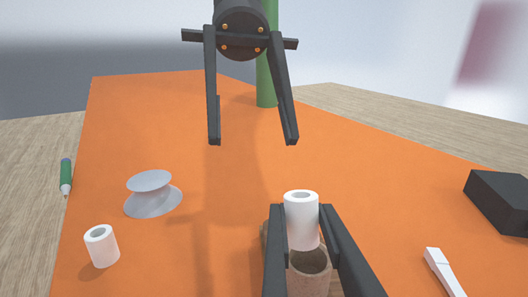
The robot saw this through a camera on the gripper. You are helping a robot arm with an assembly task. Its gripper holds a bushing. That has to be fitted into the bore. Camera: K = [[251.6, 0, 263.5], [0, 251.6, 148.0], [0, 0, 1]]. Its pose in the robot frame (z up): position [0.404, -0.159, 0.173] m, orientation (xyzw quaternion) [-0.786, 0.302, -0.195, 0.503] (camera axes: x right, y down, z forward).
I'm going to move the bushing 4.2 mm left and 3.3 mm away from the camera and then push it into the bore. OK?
Not yet. That move goes the wrong way. Swing the bushing's tail end 6.9° right and 14.6° toward the camera, pivoting on its bottom. Shift the bushing 4.2 mm right and 3.3 mm away from the camera. Then guide it straight in.
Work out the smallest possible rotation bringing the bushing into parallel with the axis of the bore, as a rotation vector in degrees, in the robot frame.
[14, -8, 0]
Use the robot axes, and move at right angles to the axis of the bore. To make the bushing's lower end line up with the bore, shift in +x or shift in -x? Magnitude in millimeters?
+x, 5.1 mm
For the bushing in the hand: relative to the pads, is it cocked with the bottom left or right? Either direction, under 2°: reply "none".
Right
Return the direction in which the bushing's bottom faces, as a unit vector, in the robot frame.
[-0.14, -0.24, -0.96]
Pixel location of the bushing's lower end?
(302, 241)
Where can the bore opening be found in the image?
(308, 255)
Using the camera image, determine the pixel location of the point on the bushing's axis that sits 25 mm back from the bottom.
(300, 201)
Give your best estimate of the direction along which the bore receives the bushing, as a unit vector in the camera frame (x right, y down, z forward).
[0.00, 0.91, 0.42]
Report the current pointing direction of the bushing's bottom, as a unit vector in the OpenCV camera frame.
[0.06, 0.99, 0.15]
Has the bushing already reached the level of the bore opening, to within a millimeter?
No
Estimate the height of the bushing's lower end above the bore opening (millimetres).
13.6 mm
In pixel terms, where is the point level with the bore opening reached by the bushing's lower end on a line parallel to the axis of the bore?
(300, 258)
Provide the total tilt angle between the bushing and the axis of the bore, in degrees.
16.1°
